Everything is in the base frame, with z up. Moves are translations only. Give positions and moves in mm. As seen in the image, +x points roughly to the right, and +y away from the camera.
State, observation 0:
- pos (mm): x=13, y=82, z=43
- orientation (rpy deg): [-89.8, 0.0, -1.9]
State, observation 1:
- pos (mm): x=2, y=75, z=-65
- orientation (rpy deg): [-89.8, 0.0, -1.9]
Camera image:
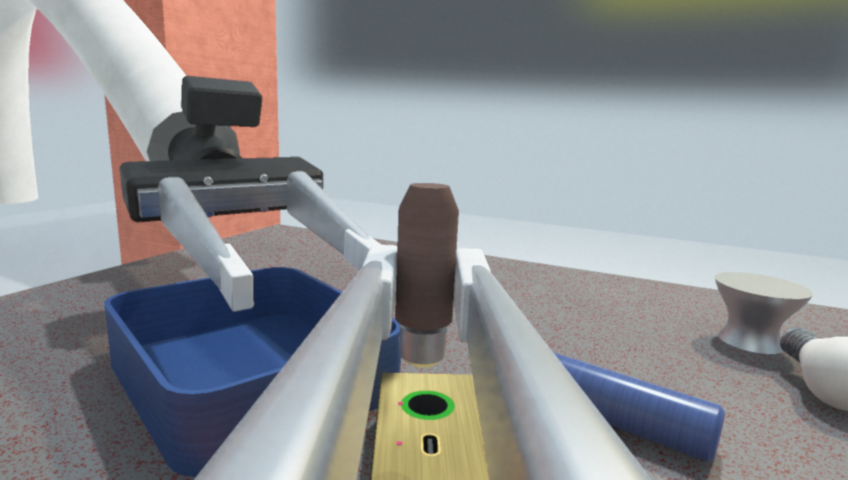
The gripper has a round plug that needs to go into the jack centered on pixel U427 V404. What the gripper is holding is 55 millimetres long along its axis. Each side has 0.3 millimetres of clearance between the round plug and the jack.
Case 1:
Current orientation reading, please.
[-89.8, 0.0, -1.9]

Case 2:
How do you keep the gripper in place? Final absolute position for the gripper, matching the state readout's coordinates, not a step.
x=2, y=75, z=-65

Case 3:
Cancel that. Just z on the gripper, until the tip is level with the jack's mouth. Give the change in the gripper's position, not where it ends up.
x=0, y=0, z=-33
